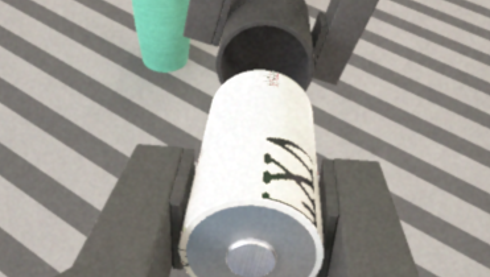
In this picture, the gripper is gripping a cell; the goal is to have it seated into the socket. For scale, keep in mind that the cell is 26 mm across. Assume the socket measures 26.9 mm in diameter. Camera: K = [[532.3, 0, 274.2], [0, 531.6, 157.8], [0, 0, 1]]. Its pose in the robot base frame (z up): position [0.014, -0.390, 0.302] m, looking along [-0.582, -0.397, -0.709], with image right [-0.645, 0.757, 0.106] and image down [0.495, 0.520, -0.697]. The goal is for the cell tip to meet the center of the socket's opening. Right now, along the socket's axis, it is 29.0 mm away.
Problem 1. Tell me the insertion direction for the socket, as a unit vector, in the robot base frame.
[-0.77, -0.61, -0.19]
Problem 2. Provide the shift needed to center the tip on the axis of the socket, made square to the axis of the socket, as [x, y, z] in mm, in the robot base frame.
[0.0, 0.0, 0.0]
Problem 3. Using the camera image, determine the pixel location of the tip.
(261, 116)
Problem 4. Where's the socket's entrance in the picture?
(265, 68)
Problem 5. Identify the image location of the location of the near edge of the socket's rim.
(268, 25)
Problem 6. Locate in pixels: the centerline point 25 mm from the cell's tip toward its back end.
(257, 173)
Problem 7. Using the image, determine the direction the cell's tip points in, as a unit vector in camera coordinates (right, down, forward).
[0.02, -0.57, 0.82]
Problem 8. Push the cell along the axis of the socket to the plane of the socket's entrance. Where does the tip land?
(265, 68)
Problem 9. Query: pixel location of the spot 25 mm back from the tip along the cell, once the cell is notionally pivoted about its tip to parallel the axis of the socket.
(257, 173)
